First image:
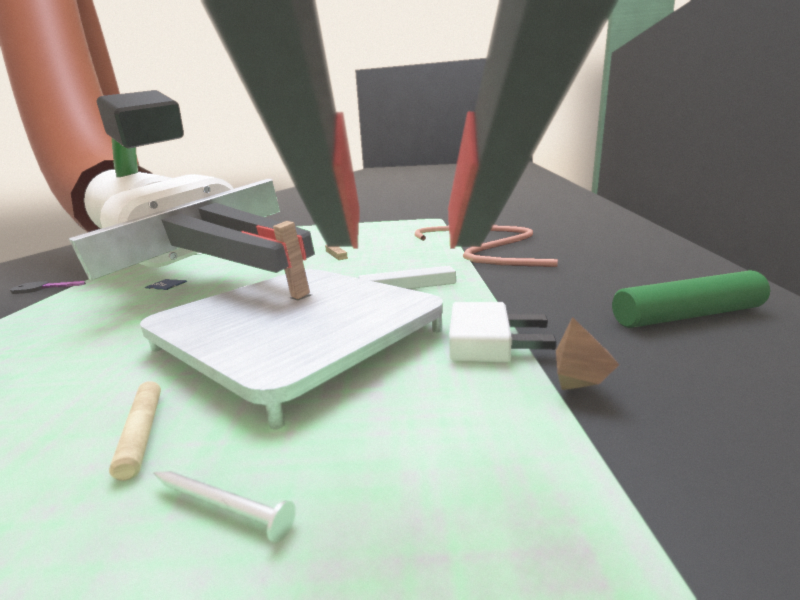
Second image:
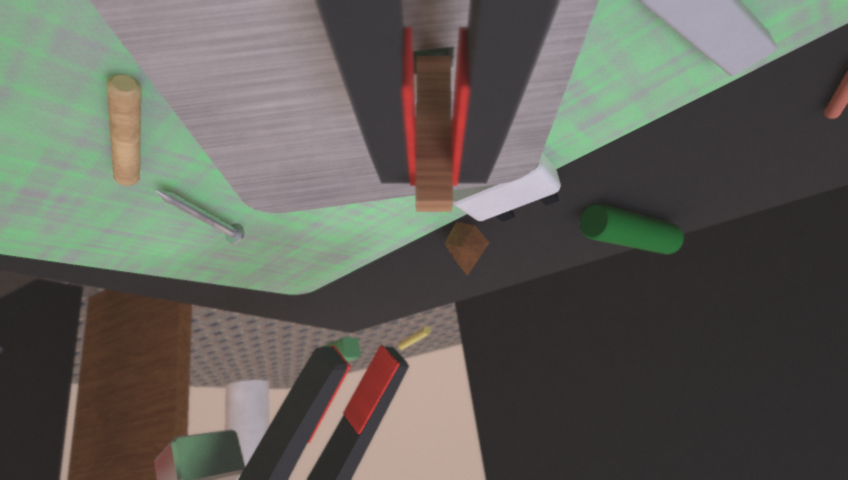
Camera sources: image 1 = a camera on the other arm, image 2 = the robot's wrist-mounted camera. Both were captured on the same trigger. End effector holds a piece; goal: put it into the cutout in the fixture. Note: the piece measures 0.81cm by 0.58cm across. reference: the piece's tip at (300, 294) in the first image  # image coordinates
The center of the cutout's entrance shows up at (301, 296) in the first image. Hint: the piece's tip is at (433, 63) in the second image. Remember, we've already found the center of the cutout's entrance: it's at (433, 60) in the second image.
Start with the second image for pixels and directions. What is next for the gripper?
Swing the piece's rear end 9° right and 2° towards the camera, pivoting on its tip. Then push it straight in.
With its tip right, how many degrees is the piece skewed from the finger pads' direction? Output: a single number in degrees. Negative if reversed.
0
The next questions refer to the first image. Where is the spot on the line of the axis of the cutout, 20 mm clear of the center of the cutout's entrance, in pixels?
(295, 258)
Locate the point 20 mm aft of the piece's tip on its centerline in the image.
(292, 259)
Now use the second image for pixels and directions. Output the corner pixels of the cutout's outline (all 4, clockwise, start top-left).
(414, 52), (452, 47), (451, 68), (415, 72)
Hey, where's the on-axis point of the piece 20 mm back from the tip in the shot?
(433, 134)
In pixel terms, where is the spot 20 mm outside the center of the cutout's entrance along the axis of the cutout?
(446, 127)
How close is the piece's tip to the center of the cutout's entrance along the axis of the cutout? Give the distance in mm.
0.9 mm
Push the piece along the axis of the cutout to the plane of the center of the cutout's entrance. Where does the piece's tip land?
(433, 60)
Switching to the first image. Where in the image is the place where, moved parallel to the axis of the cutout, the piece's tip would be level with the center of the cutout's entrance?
(301, 296)
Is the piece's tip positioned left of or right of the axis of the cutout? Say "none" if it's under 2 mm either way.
none
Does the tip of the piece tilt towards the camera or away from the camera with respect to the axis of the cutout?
away
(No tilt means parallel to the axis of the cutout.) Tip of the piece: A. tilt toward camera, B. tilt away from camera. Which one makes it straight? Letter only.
A
